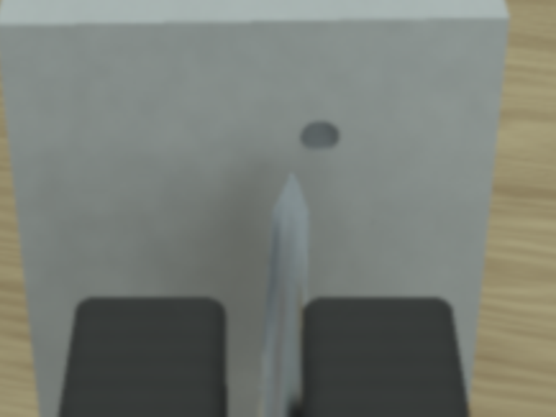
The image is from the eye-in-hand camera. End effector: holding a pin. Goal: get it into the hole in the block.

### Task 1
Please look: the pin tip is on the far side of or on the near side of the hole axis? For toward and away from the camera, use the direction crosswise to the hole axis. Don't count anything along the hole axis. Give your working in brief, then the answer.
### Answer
Tip at (292, 175), hole at (320, 136)
Gap along the axis ≈ 8.5 mm
Pushed straight in, it lands at (289, 114)
Its miss has a component of 24.7 px to the near side
Scale that way ≈ 7.84 px/mm
Offset = 24.7 / 7.84 = 3.2 mm
So: Near side
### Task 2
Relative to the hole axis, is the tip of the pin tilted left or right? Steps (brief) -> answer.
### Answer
Tip at (292, 175)
20 mm back along its center line: (282, 355)
If it were straight, that would be at (304, 354)
The difference has a component of 21.3 px left
At about 12.62 px/mm, that's 21.3 / 12.62 = 1.7 mm
Its rear end leans asin(1.7 / 20) = 5° that way, so its tip points right
So: Right
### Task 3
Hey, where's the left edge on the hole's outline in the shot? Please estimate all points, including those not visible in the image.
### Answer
(300, 138)
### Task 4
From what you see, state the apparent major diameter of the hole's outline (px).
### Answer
40 px
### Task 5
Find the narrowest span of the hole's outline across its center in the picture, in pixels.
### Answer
30 px
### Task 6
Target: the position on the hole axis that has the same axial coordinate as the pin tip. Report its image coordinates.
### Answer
(325, 198)
